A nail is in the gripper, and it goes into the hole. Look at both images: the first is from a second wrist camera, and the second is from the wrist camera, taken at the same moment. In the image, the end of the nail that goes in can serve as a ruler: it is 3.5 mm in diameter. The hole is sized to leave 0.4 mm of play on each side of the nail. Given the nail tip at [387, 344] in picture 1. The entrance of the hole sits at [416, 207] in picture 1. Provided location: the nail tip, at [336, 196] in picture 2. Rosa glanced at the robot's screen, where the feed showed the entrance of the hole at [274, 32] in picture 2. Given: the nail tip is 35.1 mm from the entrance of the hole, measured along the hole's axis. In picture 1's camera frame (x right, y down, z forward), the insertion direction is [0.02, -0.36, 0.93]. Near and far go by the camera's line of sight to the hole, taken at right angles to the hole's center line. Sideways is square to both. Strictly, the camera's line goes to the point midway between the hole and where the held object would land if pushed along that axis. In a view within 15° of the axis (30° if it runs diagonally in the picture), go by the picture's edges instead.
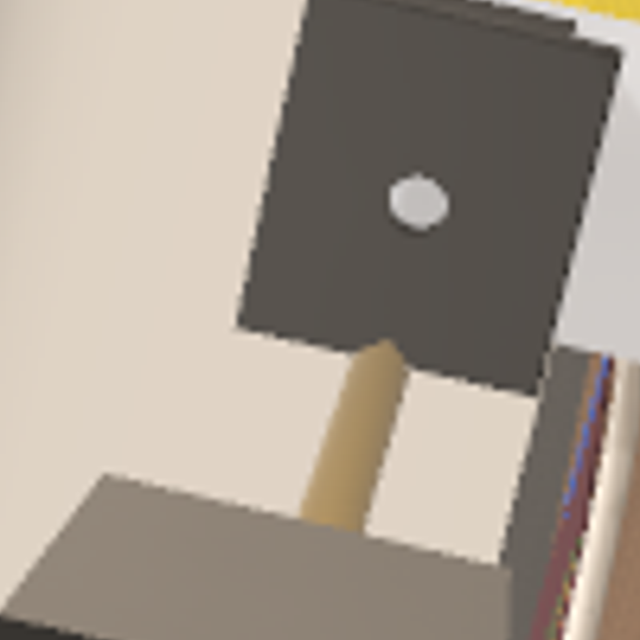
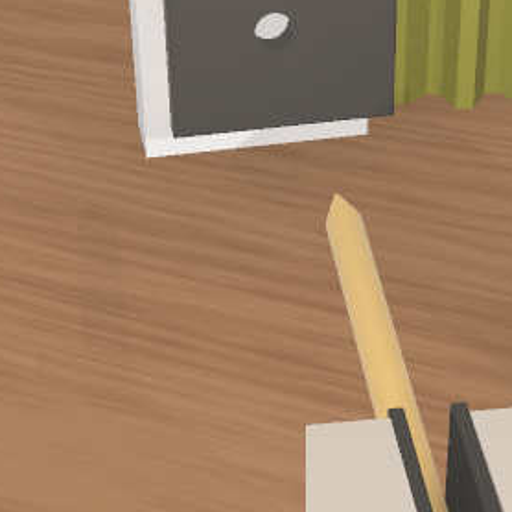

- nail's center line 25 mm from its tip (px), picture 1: [337, 502]
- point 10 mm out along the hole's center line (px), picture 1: [404, 241]
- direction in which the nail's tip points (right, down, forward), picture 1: [0.03, -0.41, 0.91]
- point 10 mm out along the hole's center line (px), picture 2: [289, 71]
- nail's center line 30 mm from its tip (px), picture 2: [385, 372]
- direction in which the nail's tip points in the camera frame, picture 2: [-0.08, -0.67, 0.74]
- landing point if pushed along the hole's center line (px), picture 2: [275, 41]
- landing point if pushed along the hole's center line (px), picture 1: [432, 209]

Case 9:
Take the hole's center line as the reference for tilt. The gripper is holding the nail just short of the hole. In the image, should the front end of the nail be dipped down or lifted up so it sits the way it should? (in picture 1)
down

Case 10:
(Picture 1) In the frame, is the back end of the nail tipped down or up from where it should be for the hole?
down

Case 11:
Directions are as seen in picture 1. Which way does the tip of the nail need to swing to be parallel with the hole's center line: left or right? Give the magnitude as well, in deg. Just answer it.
left, 0.9°

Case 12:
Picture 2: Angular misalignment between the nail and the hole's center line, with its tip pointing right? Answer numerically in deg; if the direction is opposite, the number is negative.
3.1

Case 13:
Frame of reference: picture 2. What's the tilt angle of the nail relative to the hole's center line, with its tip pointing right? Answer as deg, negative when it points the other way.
3.1
